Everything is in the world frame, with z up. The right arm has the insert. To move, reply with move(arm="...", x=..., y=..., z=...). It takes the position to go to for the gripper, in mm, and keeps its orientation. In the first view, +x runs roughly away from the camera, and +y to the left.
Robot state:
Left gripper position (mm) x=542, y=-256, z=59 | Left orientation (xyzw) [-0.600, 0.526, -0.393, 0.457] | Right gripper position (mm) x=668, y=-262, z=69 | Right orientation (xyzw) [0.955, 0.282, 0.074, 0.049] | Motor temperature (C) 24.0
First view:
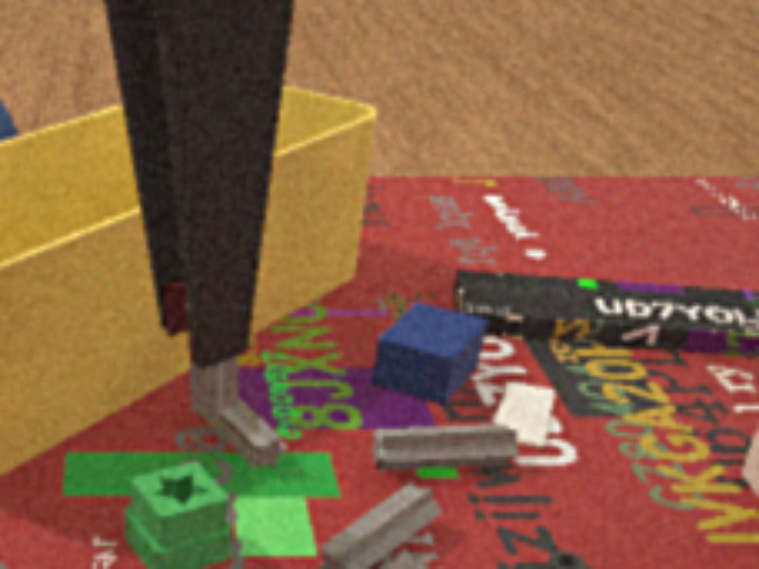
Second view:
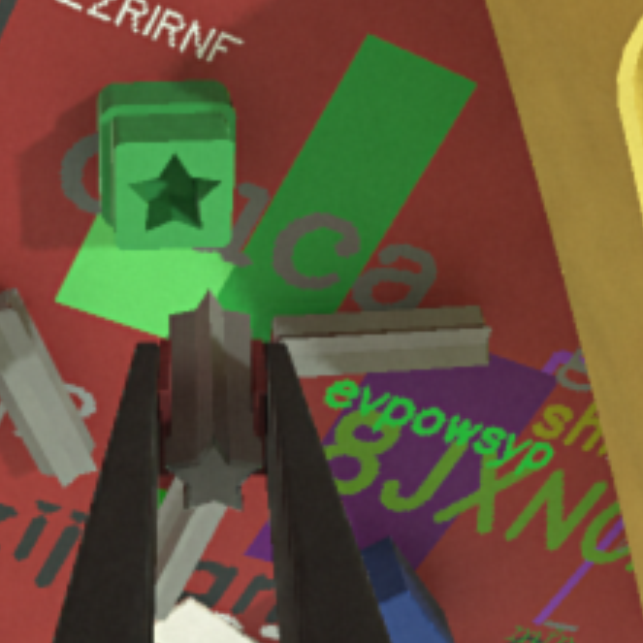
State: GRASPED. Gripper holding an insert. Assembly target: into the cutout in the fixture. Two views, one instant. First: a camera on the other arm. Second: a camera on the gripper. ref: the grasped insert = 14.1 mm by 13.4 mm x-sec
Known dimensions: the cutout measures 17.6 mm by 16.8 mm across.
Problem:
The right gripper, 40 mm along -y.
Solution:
move(arm="right", x=668, y=-302, z=69)
